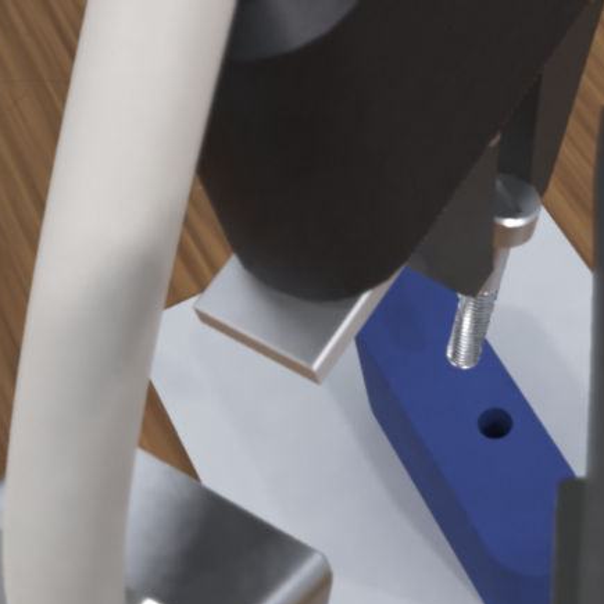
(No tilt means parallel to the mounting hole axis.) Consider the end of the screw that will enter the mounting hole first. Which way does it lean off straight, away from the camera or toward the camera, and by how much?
Toward the camera, 9°
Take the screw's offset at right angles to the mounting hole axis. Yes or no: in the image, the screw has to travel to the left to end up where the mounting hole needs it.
No
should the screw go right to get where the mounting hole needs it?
yes
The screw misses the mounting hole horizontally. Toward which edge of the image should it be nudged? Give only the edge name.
right
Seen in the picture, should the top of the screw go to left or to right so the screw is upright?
left
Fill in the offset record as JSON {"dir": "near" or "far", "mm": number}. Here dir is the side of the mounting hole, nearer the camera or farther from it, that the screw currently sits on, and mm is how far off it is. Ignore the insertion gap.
{"dir": "far", "mm": 5.8}
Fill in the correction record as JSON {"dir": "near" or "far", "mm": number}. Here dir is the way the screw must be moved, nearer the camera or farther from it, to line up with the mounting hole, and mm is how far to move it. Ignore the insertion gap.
{"dir": "near", "mm": 5.8}
